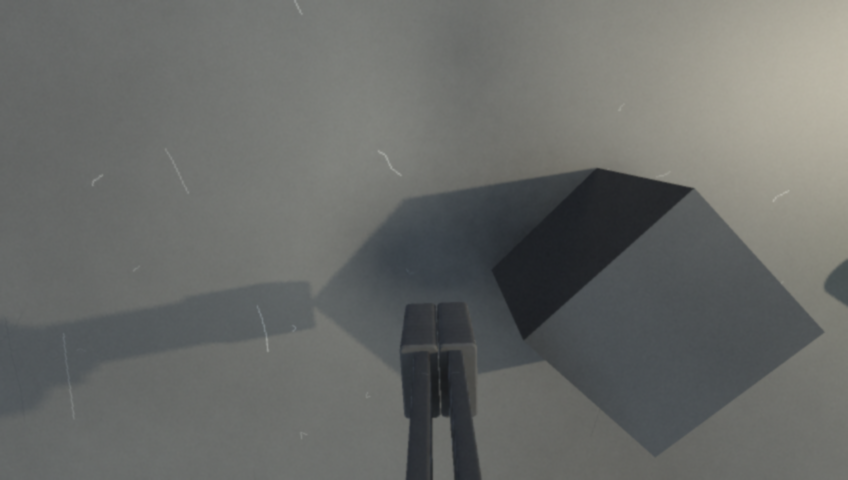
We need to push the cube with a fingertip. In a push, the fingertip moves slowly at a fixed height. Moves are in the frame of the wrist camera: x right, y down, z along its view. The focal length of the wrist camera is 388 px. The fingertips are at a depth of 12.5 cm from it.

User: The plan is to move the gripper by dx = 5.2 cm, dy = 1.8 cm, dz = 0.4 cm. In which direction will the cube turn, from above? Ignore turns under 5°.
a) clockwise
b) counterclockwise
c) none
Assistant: b

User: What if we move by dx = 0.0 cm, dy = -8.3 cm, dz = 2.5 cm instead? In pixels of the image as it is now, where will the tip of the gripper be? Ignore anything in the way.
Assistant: [435, 103]

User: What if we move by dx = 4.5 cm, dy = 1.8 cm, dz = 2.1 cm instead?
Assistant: [554, 369]

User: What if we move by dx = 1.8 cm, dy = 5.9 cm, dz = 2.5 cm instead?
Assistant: [482, 470]
